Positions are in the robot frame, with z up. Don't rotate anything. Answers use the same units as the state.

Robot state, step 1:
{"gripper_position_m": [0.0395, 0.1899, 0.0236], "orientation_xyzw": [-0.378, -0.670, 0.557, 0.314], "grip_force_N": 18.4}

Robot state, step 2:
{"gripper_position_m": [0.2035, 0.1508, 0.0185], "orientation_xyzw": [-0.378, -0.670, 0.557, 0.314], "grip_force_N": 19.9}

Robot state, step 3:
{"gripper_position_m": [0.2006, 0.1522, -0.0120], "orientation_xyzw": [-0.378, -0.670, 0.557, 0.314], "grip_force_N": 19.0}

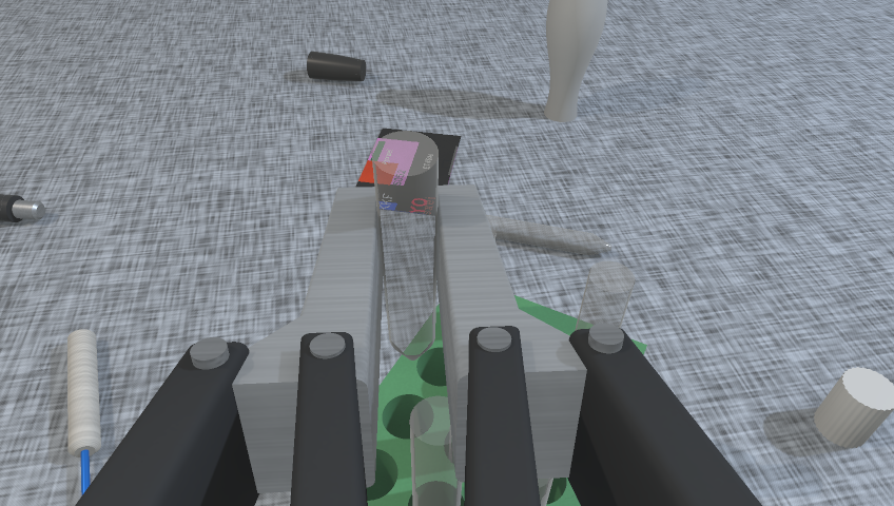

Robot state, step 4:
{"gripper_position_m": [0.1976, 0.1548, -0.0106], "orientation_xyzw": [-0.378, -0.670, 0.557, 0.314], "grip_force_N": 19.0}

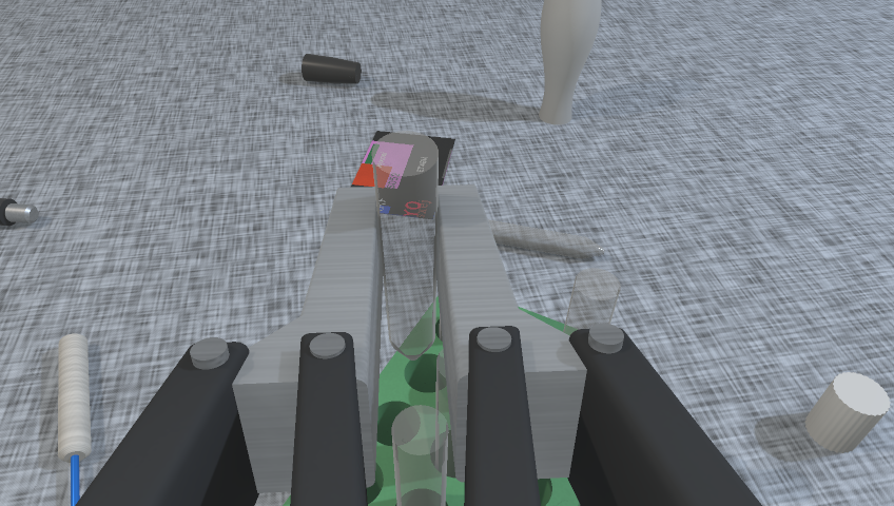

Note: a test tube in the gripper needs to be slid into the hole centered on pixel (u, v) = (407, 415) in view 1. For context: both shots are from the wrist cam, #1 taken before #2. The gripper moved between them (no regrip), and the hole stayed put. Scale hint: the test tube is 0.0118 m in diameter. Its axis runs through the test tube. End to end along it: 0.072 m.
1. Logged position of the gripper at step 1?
[0.0395, 0.1899, 0.0236]
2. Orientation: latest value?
[-0.378, -0.670, 0.557, 0.314]
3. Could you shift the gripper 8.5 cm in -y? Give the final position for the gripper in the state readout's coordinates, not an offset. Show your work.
Now at [0.1976, 0.1548, -0.0106]
Move by [0.0000, -0.0850, 0.0000]
x: 0.1976 + 0.0000 = 0.1976
y: 0.1548 - 0.0850 = 0.0698
z: -0.0106 + 0.0000 = -0.0106
So: [0.1976, 0.0698, -0.0106]
